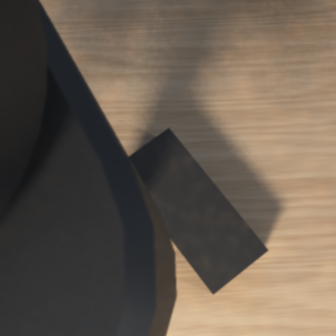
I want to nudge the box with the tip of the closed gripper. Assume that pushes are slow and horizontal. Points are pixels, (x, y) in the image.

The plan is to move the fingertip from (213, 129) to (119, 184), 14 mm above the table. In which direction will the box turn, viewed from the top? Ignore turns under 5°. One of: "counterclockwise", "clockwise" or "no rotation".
counterclockwise
